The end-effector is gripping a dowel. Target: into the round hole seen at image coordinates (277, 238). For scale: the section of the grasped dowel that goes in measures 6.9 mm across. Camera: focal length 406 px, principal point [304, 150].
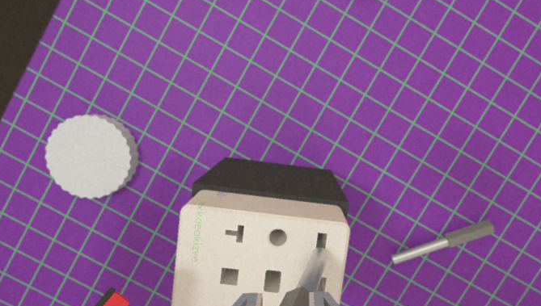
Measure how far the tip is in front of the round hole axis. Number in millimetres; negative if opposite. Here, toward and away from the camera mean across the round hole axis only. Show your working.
Tip at [320, 255], round hole at [277, 238]
Gap along the axis ≈ 2.3 mm
Pushed straight in, it lands at [319, 253]
Its miss has a component of 16.7 px away from the viewer
Scale that way ≈ 2.3 px/mm
Offset = 16.7 / 2.3 = 7.3 mm
Answer: -7.3

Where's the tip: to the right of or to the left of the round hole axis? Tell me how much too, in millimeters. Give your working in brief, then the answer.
Tip at [320, 255], round hole at [277, 238]
Gap along the axis ≈ 2.3 mm
Pushed straight in, it lands at [319, 253]
Its miss has a component of 41.4 px to the right
Scale that way ≈ 2.39 px/mm
Offset = 41.4 / 2.39 = 17.3 mm
Answer: 17.3 mm right

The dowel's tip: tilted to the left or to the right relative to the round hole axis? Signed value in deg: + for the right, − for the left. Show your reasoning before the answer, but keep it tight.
Tip at [320, 255]
30 mm back along its center line: [307, 286]
If it were straight, that would be at [325, 288]
The difference has a component of 18.3 px to the left
At about 2.92 px/mm, that's 18.3 / 2.92 = 6.3 mm
Its back end leans asin(6.3 / 30) = 12° that way, so its tip points to the right
Answer: 12

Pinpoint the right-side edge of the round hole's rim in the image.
[286, 237]

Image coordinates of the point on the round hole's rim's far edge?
[278, 246]

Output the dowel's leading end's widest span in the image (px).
17

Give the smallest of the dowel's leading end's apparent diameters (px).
16

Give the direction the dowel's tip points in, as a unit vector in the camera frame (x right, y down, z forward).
[0.19, -0.10, 0.98]
